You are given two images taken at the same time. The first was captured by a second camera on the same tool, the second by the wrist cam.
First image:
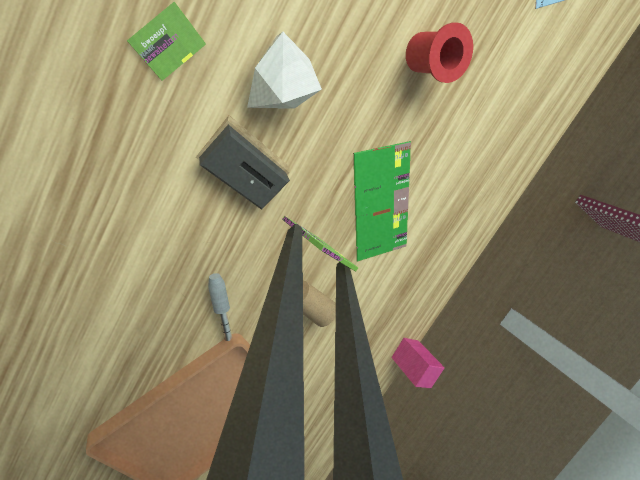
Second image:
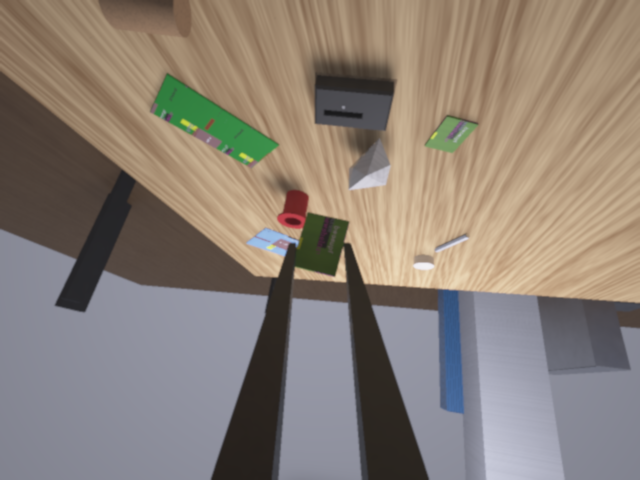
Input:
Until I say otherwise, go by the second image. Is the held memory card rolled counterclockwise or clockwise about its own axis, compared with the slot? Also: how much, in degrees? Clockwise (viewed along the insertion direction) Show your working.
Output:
Across its leading end, its midline runs from (307, 212) to (349, 221)
Matched to the slot, that would run from (307, 212) to (349, 222)
So it's rolled about 2° counterclockwise
=> 2 degrees counterclockwise
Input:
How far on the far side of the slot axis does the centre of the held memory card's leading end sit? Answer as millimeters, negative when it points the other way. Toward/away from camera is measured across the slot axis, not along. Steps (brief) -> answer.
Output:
The second image: leading end at (328, 217), slot at (342, 114)
The first image: leading end at (300, 228), slot at (257, 176)
Let g be the gap along the axis, d the offset away from the second image's camera, and s the offset to the right in the second image
s ≈ 0.8 mm
In the second image it looks 53.2 mm out along the axis: 0.54 g + 0.84 d = 53.2
In the first image it looks 28.5 mm out along the axis: 0.44 g - 0.42 d - 0.79 s = 28.5
Solving: g = 78.5 mm, d = 12.9 mm
=> 12.9
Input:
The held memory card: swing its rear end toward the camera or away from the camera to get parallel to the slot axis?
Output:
toward
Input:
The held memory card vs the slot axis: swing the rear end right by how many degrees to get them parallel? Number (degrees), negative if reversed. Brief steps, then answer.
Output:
Leading end at (328, 217)
30 mm back along its center line: (314, 268)
If it were straight, that would be at (321, 263)
The difference has a component of 6.8 px left
At about 1.95 px/mm, that's 6.8 / 1.95 = 3.5 mm
Its rear end leans asin(3.5 / 30) = 7° that way, so its leading end points right
=> 7
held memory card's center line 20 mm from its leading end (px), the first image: (324, 247)
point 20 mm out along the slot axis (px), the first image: (262, 190)
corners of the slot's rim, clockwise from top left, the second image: (324, 110), (362, 113), (361, 118), (324, 114)
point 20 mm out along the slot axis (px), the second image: (340, 132)
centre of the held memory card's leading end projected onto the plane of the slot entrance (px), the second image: (341, 131)
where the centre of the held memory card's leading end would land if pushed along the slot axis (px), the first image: (271, 161)
